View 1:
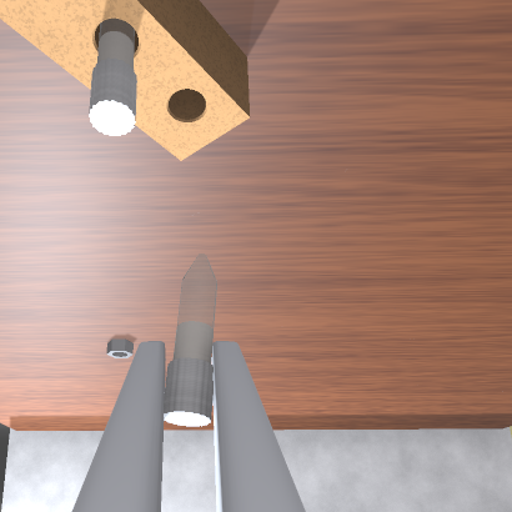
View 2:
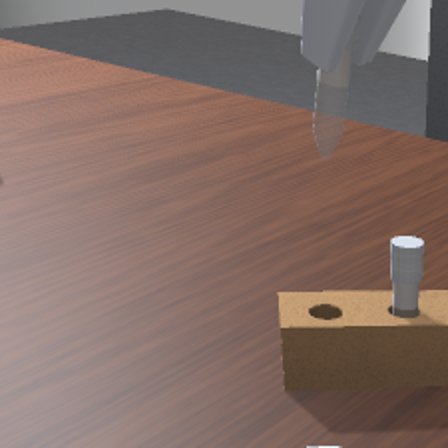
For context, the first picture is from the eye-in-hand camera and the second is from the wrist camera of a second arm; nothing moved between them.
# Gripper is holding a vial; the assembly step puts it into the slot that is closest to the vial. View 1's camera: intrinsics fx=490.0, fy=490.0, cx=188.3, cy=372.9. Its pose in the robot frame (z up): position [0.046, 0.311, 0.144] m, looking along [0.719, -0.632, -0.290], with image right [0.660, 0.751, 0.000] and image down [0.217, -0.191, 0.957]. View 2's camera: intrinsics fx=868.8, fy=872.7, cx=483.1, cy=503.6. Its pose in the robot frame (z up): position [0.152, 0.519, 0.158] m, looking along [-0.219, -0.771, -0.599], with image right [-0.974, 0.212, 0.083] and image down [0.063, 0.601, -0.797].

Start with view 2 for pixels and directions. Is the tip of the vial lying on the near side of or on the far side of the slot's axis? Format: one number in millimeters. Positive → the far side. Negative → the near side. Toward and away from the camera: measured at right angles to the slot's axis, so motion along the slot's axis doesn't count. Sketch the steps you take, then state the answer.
View 2: leading end at (324,159), slot at (326,311)
View 1: leading end at (202,256), slot at (187,106)
Let g be the gap along the axis, d the offset away from view 2's camera, and s the offset to the right in view 2
s ≈ 0.7 mm
In view 2 it looks 46.0 mm out along the axis: 0.91 g + 0.42 d = 46.0
In view 1 it looks 4.0 mm across the axis (right is positive): -0.79 d - 0.62 s = 4.0
Solving: g = 53.1 mm, d = -5.6 mm
So: -5.6
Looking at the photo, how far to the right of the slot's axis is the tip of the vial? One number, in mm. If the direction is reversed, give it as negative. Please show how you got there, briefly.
Leading end at (324,159), slot at (326,311)
Gap along the axis ≈ 53.3 mm
Pushed straight in, it lands at (328,318)
Its miss has a component of 2.1 px right
Scale that way ≈ 2.91 px/mm
Offset = 2.1 / 2.91 = 0.7 mm
So: 0.7
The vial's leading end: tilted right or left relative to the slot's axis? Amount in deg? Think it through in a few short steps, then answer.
Leading end at (324,159)
20 mm back along its center line: (332,89)
If it were straight, that would be at (322,88)
The difference has a component of 9.2 px right
At about 3.44 px/mm, that's 9.2 / 3.44 = 2.7 mm
Its rear end leans asin(2.7 / 20) = 8° that way, so its leading end points left
So: 8° left
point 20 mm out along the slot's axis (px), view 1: (187,161)
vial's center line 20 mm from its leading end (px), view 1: (195,323)
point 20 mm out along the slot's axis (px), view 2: (325,256)
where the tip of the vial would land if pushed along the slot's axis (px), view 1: (200,95)
